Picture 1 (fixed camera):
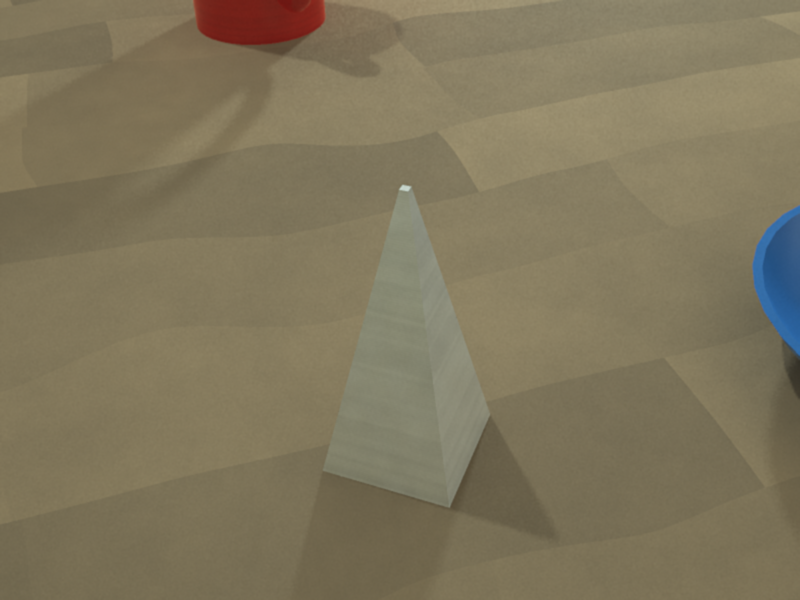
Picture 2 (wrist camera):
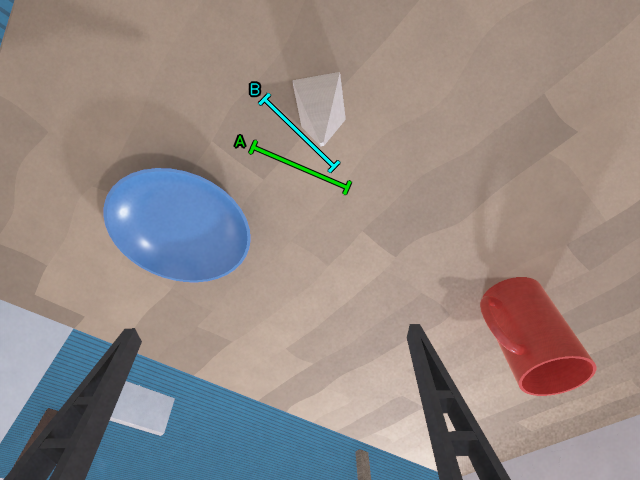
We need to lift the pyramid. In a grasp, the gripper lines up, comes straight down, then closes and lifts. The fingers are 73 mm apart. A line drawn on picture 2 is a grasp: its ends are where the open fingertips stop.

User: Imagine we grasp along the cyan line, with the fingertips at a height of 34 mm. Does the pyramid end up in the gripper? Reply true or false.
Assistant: false
